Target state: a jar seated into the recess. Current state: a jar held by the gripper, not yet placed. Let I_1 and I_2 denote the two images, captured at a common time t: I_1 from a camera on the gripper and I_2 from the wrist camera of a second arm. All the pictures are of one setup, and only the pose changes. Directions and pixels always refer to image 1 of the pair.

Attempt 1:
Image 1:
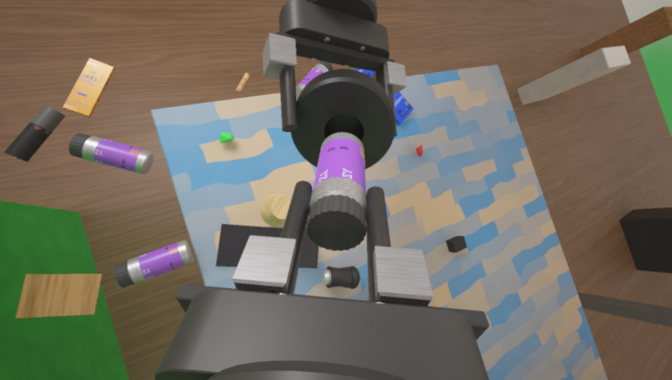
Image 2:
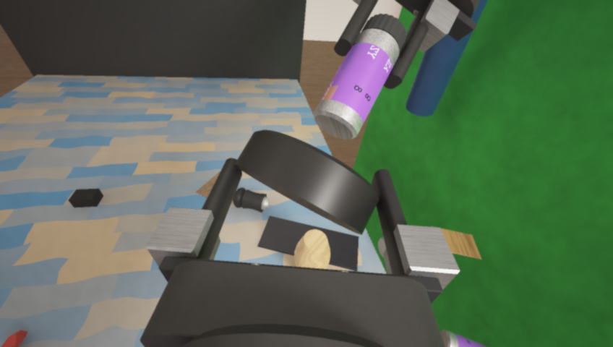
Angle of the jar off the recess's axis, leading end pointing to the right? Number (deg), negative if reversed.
0
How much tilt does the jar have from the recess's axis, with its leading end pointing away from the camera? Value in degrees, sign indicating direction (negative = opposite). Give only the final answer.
0
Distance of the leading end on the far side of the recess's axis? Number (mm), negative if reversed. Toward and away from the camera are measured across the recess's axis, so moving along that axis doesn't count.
0.0
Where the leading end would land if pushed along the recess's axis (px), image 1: (343, 132)

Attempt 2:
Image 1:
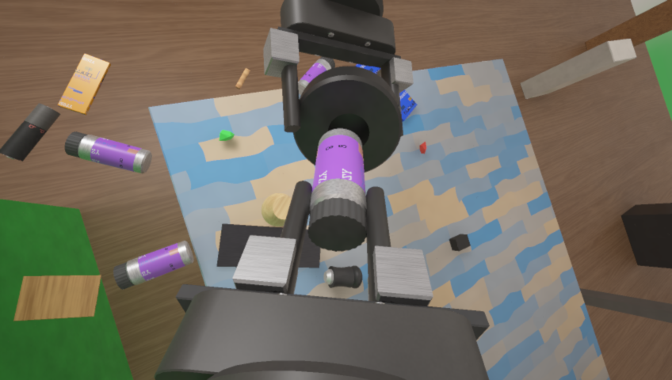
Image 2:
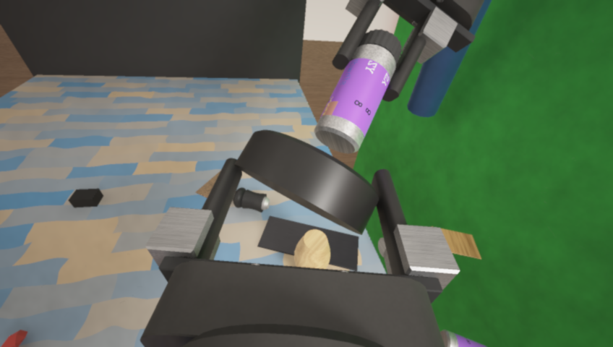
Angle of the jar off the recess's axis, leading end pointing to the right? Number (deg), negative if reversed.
-2
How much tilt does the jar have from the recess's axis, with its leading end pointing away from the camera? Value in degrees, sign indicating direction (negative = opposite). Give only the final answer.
-3
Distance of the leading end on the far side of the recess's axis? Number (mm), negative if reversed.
0.2
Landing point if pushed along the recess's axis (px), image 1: (341, 133)
